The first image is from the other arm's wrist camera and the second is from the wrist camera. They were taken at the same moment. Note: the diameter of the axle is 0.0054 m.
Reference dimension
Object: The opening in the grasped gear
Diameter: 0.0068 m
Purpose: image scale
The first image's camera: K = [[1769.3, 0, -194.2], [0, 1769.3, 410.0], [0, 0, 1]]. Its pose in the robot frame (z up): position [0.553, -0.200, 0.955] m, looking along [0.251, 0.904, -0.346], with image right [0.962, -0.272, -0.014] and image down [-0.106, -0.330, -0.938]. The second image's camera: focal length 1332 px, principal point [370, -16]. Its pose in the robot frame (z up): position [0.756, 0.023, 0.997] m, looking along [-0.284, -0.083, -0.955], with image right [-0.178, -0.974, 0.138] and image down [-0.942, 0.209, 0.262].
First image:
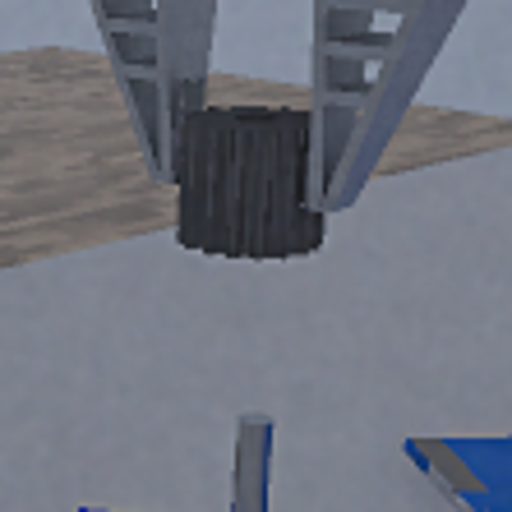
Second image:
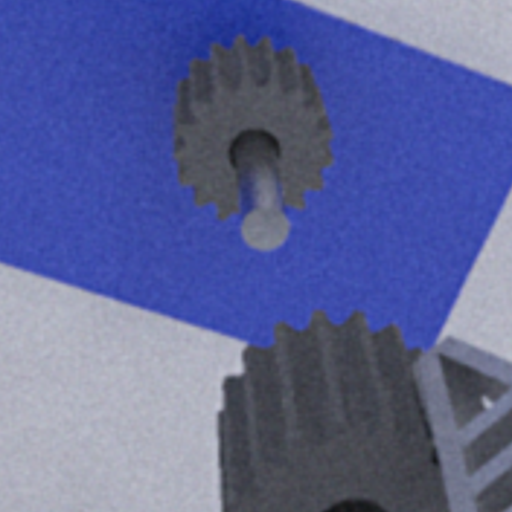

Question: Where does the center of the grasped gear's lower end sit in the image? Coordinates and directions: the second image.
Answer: [328, 408]
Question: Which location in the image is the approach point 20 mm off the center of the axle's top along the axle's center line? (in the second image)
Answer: [277, 316]
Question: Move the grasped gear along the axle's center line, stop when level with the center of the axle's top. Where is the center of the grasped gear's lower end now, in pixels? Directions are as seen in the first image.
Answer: [234, 429]
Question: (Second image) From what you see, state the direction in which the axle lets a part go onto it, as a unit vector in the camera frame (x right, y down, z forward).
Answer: [-0.14, -0.26, 0.96]
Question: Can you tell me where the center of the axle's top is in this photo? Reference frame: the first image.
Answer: [256, 418]
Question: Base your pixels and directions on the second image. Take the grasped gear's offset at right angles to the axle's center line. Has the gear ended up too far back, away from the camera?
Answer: Yes
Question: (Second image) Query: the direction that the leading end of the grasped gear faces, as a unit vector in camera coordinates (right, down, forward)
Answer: [-0.14, -0.26, 0.96]
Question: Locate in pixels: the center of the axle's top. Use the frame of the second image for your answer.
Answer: [265, 228]
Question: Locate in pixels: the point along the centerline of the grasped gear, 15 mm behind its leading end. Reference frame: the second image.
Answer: [347, 509]
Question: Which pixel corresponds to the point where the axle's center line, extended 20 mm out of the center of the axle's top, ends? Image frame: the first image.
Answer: [265, 294]
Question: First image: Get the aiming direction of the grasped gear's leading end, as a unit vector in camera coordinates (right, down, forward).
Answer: [0.01, 0.94, 0.35]
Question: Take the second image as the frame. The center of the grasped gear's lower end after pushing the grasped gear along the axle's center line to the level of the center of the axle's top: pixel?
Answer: [301, 264]
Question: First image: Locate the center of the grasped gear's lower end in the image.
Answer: [248, 241]
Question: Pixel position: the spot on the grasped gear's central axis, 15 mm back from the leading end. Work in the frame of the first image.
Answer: [256, 140]
